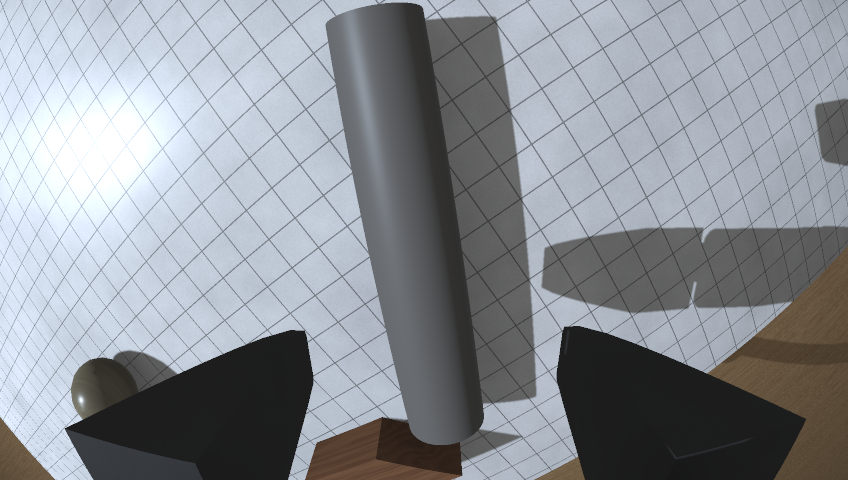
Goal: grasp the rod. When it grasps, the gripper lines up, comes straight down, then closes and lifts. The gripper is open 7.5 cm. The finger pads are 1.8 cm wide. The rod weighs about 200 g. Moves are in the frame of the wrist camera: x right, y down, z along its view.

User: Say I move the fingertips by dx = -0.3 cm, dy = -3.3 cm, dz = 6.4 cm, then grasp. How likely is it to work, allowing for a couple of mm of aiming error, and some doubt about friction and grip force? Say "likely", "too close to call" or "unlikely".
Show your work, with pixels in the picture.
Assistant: Open fingertips: (340, 243) and (510, 241)
Their height above the table: 1.1 cm
Way in: clear.
The fingers overlap it by 2.7 cm from their tips.
Width at the pads: 4.1 cm
Once gripped, the pads press on it about 5° from head-on.
Weight: about 200 g
Center of mass: (414, 245), 0.1 cm horizontally from the middle of where it's gripped
The pads can hold that.
Answer: likely

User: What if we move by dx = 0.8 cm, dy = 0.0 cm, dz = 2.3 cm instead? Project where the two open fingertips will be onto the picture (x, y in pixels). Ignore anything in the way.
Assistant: (349, 339) and (561, 335)

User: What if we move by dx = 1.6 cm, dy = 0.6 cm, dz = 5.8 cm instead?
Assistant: (380, 334) and (552, 330)
